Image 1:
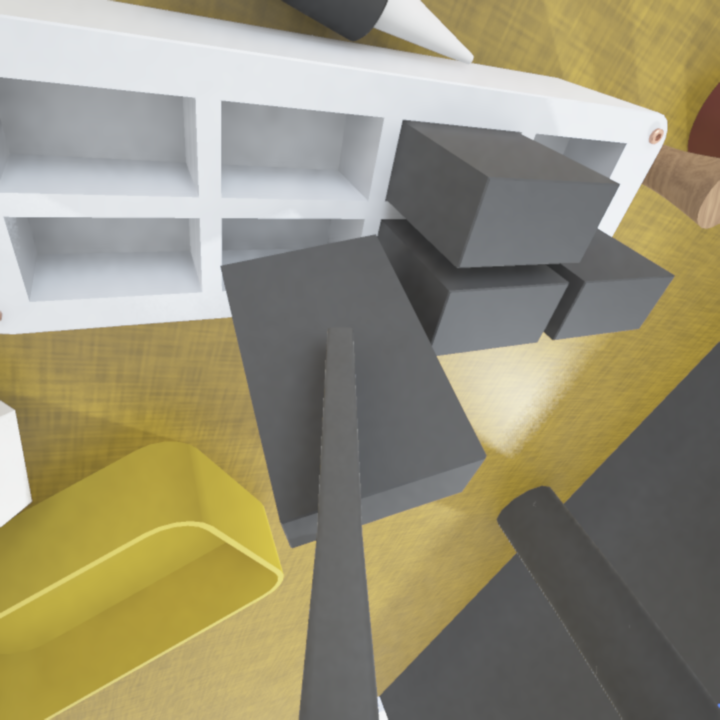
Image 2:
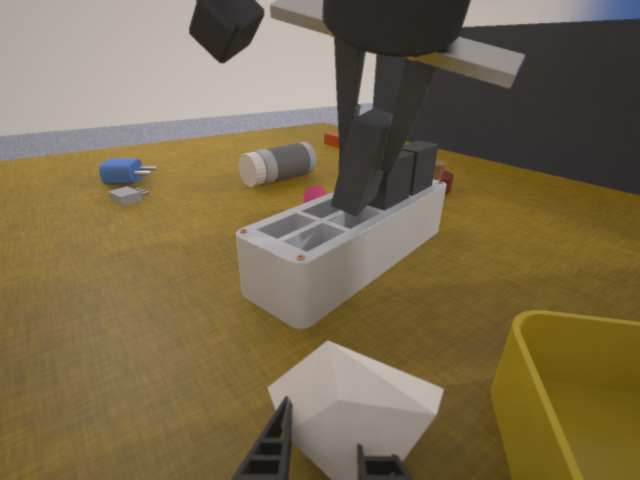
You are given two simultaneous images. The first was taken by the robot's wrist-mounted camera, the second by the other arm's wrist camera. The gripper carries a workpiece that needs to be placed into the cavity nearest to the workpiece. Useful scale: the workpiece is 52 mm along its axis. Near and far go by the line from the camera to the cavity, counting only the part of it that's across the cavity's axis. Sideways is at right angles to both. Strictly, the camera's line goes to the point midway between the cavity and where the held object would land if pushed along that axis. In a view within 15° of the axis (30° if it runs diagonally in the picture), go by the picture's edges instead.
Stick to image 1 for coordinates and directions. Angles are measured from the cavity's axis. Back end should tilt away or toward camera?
toward
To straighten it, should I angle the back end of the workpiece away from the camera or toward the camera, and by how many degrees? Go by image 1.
Toward the camera, 12 degrees
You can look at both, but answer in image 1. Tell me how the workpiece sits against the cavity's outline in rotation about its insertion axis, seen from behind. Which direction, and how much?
Counterclockwise, 14 degrees
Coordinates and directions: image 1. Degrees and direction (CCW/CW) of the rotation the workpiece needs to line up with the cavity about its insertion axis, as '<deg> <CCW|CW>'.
14 CW
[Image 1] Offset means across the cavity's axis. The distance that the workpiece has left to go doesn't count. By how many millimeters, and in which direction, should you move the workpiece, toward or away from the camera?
0.8 mm away from the camera
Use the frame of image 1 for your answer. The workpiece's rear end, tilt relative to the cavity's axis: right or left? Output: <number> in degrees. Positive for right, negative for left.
-8
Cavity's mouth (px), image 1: x=294, y=254
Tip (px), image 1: x=302, y=277
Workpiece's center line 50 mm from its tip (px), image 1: x=380, y=494
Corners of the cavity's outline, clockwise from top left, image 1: x=221, y=218, x=364, y=218, x=352, y=284, x=221, y=291
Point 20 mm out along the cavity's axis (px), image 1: x=321, y=301
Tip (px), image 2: x=354, y=201
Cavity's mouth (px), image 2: x=354, y=216
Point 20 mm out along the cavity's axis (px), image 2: x=356, y=186
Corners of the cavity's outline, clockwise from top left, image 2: x=326, y=220, x=358, y=205, x=381, y=212, x=350, y=229
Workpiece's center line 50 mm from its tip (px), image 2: x=376, y=121
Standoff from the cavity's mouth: 10.7 mm
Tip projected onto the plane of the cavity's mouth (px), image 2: x=353, y=217
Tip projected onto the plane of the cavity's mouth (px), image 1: x=289, y=254
